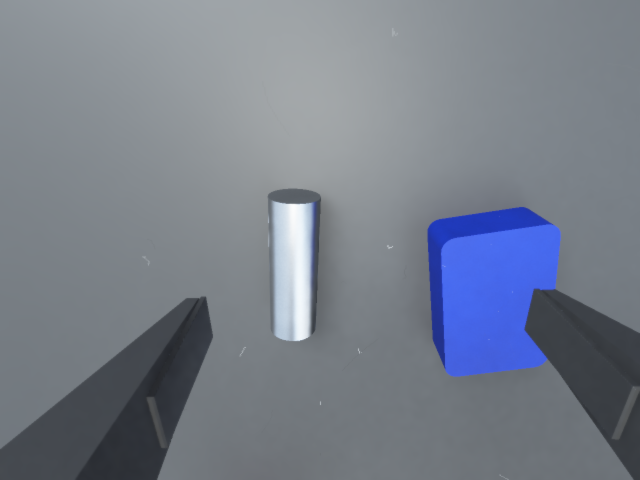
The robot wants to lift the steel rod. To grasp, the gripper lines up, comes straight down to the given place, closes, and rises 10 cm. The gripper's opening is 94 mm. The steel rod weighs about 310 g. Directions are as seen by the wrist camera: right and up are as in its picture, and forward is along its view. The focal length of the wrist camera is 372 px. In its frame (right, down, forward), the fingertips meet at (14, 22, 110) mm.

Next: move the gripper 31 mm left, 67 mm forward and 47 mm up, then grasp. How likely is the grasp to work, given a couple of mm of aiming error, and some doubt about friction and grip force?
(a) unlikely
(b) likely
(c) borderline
c

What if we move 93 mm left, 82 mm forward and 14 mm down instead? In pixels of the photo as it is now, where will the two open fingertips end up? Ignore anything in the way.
(76, 311) and (258, 307)

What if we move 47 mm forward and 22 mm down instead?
(242, 345) and (465, 340)

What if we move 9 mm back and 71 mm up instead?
(200, 65) and (546, 54)

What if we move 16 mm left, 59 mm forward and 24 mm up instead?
(212, 237) and (419, 231)

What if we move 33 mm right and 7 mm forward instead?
(319, 312) and (620, 305)

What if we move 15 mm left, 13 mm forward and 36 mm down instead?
(174, 418) and (459, 412)

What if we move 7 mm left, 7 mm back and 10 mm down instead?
(178, 357) and (518, 349)
